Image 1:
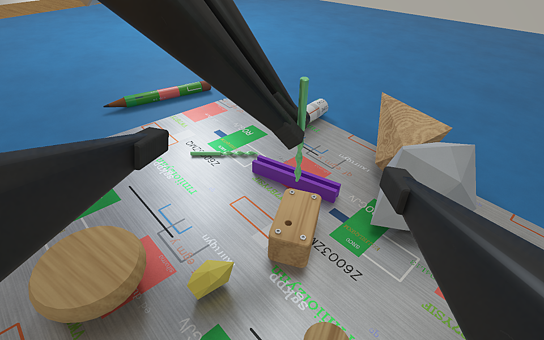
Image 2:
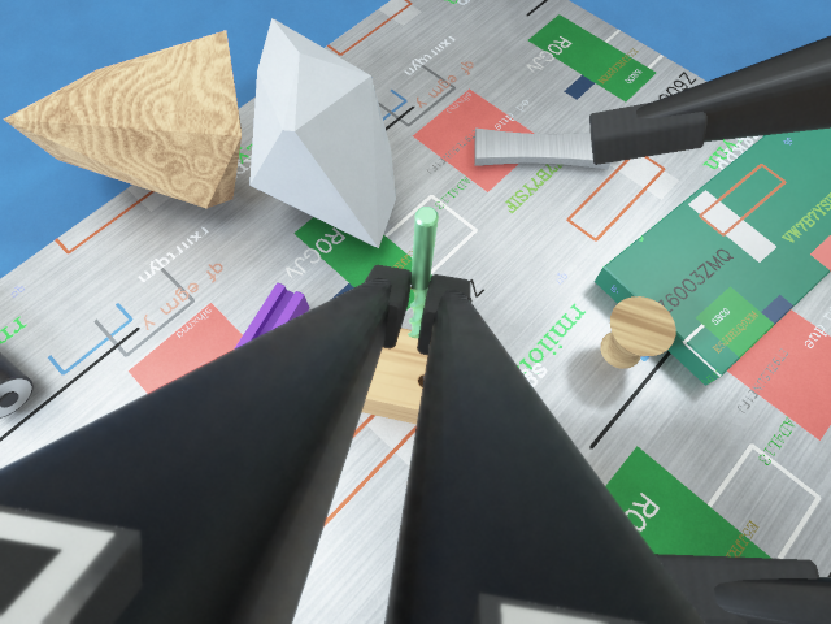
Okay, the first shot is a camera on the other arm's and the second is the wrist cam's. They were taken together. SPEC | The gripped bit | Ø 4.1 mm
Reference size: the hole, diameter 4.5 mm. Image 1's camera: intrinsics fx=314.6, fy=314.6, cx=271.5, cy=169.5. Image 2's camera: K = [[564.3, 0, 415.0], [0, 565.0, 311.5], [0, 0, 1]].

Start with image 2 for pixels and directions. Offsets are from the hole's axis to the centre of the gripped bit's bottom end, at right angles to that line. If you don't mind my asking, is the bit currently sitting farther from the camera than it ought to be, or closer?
farther

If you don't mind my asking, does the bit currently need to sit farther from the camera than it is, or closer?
closer

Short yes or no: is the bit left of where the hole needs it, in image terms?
Yes

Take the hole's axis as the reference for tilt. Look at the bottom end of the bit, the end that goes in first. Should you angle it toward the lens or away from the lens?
toward

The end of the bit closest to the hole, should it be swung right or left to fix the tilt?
It should be swung right.
